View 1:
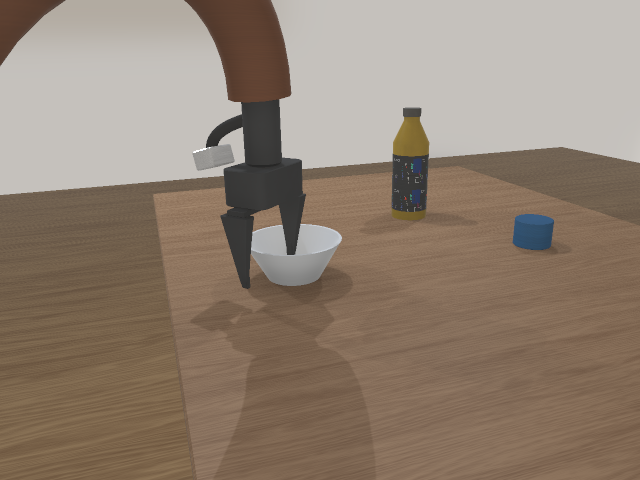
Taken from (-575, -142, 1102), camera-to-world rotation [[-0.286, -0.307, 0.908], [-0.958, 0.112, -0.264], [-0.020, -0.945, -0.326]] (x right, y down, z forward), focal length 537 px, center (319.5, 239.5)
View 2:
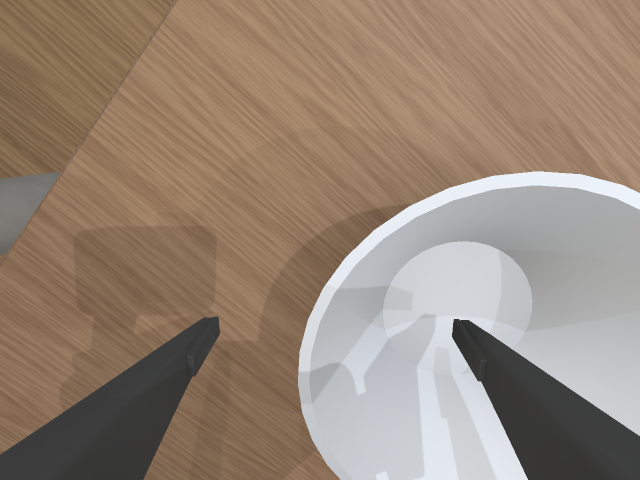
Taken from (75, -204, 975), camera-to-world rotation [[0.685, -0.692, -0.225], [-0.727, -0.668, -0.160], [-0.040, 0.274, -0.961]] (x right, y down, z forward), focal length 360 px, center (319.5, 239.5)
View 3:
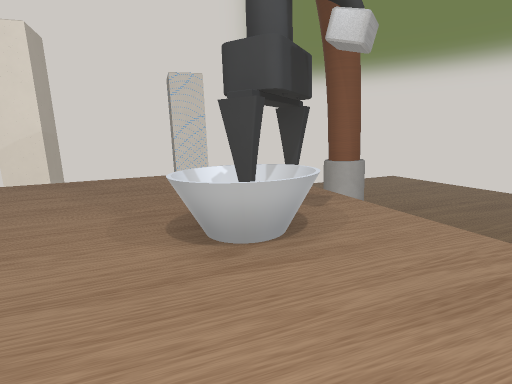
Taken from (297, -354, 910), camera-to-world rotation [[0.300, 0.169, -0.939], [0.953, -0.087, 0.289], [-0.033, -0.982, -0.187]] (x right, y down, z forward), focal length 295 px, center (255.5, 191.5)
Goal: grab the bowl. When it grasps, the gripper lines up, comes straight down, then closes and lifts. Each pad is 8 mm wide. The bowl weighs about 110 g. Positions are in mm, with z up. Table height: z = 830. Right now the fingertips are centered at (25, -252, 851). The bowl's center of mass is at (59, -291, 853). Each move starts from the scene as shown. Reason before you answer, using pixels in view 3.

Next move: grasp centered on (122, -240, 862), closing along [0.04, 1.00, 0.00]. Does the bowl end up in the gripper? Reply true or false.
Open fingertips: (278, 208) and (392, 197)
Their height above the table: 32 mm
Way in: a finger hits the bowl at (274, 180).
Answer: false

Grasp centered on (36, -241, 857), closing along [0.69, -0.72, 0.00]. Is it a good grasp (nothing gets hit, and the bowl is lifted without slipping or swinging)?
Open fingertips: (267, 198) and (303, 182)
Their height above the table: 27 mm
Way in: clear.
The fingers overlap it by 24 mm from their tips.
Width at the pads: 20 mm
Once gripped, the pads press on it about 25° from head-on.
Weight: about 110 g
Center of mass: (245, 204), 54 mm horizontally from the middle of where it's gripped
That's more twist than the pads can resist.
Answer: No.
